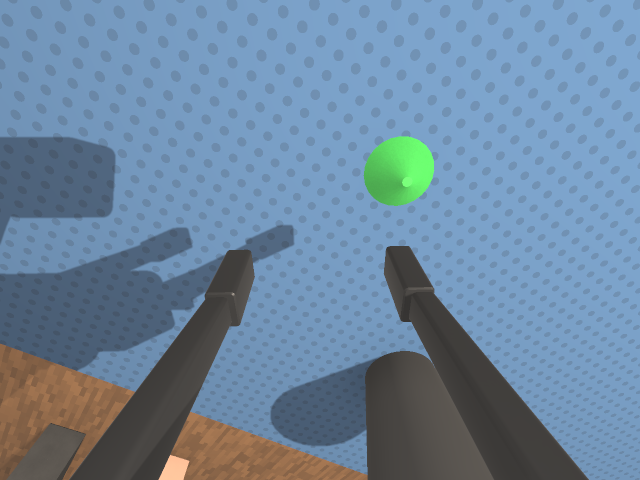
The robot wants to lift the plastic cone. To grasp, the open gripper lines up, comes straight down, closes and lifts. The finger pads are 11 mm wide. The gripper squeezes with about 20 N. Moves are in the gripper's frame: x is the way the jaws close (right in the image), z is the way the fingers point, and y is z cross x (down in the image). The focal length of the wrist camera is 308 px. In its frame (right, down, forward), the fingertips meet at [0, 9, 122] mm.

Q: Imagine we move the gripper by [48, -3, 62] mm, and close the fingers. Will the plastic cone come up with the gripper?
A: No.

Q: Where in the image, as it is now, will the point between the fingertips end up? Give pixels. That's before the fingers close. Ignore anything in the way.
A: [401, 198]

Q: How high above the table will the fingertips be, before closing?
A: 12 mm
